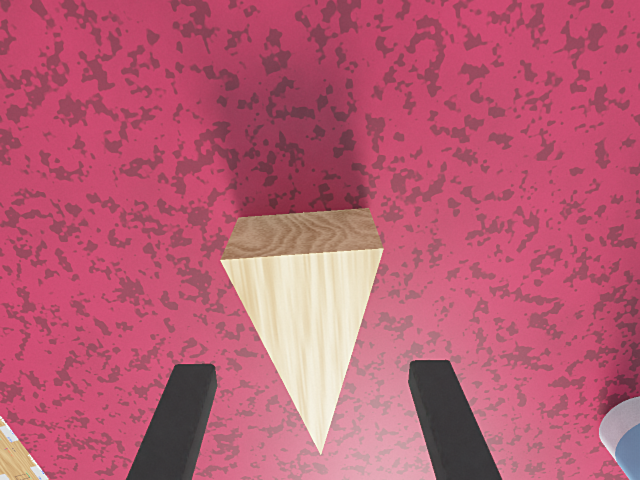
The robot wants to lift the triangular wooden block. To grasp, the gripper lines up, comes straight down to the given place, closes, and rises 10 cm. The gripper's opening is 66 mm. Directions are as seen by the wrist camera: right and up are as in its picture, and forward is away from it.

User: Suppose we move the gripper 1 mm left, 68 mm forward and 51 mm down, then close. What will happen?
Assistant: The fingers miss it, and close on air.

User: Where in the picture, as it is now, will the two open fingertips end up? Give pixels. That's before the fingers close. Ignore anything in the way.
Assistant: (245, 436) and (378, 433)
